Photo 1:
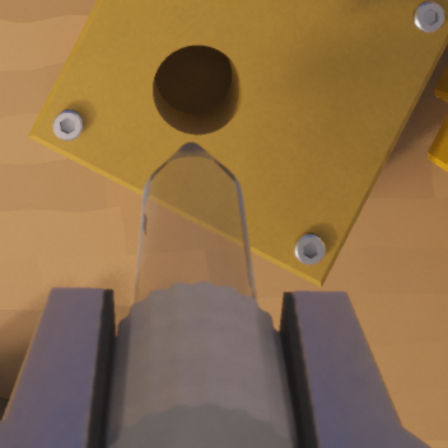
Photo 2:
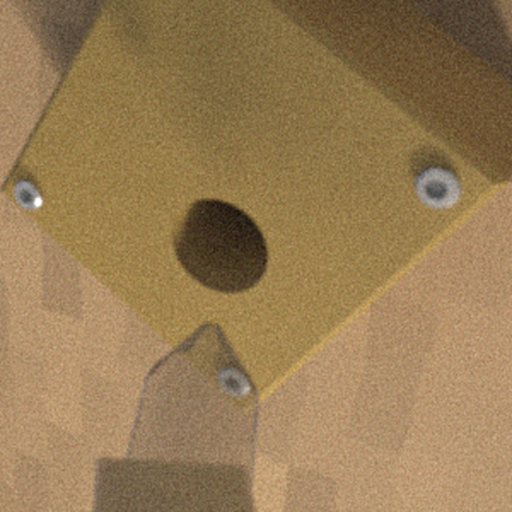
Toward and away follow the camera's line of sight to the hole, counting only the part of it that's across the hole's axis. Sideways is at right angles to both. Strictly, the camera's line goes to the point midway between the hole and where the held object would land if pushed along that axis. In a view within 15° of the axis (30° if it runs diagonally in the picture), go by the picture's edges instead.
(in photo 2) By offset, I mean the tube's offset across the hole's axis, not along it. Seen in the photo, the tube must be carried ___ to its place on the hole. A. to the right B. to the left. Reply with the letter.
B
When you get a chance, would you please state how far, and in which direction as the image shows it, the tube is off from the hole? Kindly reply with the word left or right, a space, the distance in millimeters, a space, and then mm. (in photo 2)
right 6.8 mm
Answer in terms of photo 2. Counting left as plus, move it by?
6.8 mm
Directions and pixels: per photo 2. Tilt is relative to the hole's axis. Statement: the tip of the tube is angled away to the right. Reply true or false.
false
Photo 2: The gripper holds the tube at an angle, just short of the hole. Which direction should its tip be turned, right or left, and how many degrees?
Right, 17 degrees
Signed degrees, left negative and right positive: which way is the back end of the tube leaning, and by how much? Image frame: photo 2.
+17°
